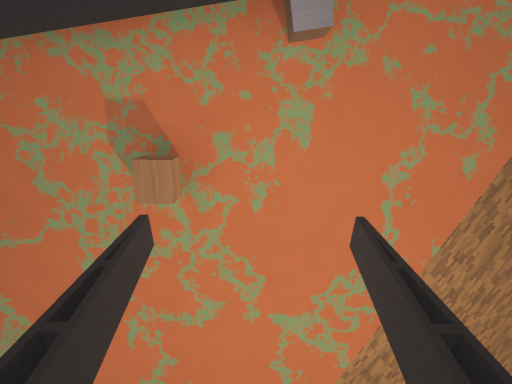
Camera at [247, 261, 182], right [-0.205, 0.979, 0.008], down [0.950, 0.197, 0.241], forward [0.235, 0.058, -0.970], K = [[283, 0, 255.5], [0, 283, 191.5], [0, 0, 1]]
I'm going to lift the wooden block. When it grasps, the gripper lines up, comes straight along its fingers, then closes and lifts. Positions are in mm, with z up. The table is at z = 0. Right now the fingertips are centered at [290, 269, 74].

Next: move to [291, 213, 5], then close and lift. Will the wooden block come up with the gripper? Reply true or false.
true
